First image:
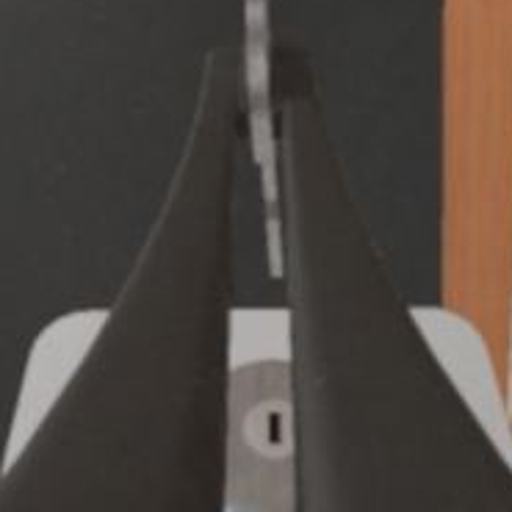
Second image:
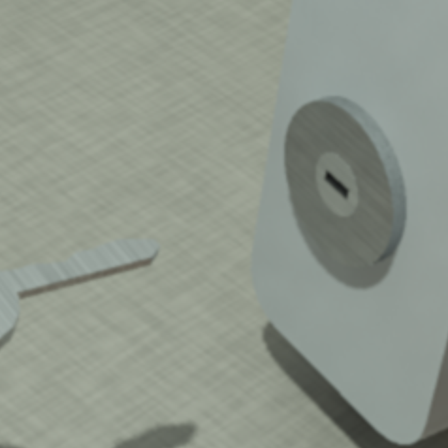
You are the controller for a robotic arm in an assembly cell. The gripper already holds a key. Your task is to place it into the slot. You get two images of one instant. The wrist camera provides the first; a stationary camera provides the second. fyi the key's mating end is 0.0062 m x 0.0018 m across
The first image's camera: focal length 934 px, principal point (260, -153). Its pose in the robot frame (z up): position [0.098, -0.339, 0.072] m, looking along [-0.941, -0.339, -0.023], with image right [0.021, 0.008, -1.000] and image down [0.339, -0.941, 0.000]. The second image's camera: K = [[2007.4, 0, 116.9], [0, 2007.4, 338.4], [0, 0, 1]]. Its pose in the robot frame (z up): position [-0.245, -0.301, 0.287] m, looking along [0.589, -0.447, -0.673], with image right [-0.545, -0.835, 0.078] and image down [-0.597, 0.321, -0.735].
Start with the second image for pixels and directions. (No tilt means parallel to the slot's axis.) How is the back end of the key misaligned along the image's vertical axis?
Tilted up
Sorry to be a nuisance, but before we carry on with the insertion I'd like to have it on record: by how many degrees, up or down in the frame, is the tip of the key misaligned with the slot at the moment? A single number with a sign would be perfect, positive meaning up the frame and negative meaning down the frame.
-4.7°
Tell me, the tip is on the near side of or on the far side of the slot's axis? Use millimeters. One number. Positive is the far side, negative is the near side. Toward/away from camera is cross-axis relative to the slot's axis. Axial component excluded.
0.5
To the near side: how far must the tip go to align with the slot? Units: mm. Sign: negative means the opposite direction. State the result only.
0.5
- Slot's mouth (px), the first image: (274, 428)
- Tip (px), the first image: (277, 273)
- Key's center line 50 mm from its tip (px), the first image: (257, 37)
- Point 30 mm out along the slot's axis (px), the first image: (277, 309)
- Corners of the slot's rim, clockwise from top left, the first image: (268, 412), (280, 412), (281, 444), (269, 444)
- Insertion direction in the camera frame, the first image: [-0.01, 0.94, 0.34]
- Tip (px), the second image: (156, 246)
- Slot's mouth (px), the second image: (336, 184)
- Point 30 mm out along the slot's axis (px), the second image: (202, 233)
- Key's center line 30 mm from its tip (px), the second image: (5, 285)
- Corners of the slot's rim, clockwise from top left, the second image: (326, 169), (349, 189), (347, 200), (324, 179)
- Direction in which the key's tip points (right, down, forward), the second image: [0.85, -0.24, 0.47]
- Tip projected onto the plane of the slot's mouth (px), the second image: (334, 181)
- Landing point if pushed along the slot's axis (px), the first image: (274, 431)
